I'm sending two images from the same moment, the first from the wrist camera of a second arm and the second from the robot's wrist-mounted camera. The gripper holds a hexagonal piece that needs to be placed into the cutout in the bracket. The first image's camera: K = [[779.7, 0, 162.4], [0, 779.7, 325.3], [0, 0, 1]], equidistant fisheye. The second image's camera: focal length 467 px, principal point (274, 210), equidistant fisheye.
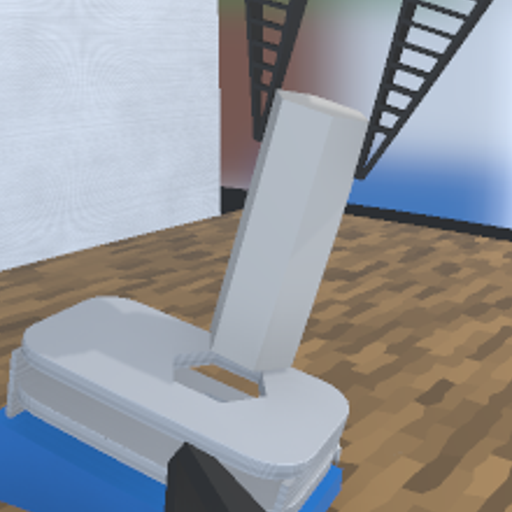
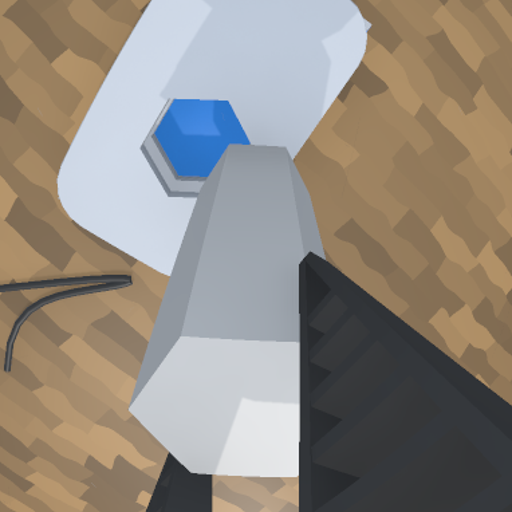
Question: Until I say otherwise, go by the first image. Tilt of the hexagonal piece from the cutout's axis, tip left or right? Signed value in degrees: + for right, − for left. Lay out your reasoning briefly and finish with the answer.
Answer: Tip at (249, 347)
50 mm back along its center line: (281, 245)
If it were straight, that would be at (276, 243)
The difference has a component of 5.5 px right
At about 2.39 px/mm, that's 5.5 / 2.39 = 2.3 mm
Its rear end leans asin(2.3 / 50) = 3° that way, so its tip points left
=> -3
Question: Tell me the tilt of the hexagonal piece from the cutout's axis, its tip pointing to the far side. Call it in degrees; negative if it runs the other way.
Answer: 1
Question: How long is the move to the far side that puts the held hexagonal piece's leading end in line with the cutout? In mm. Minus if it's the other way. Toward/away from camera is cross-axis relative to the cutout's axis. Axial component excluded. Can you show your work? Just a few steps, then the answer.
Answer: The first image: tip at (249, 347), cutout at (219, 375)
The second image: tip at (255, 190), cutout at (196, 149)
Let g be the gap along the axis, d the offset away from the first image's camera, and s the offset to the right in the first image
s ≈ 9.8 mm
In the first image it looks 15.2 mm out along the axis: 0.88 g + 0.47 d - 0.01 s = 15.2
In the second image it looks 26.6 mm across the axis (right is positive): 0.98 d + 0.22 s = 26.6
Solving: g = 4.1 mm, d = 24.9 mm
=> -24.9
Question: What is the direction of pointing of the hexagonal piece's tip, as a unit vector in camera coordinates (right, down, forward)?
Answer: [-0.22, 0.86, 0.46]
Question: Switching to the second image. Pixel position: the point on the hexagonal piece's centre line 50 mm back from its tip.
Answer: (252, 253)
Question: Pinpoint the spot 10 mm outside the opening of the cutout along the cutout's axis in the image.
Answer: (193, 156)
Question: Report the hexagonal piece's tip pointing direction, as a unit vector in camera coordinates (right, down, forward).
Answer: [-0.02, -0.39, 0.92]
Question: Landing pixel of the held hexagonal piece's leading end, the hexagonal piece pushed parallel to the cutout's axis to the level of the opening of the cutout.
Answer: (255, 187)
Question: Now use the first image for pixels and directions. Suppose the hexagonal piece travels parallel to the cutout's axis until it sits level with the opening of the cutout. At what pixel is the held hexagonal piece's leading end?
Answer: (247, 354)
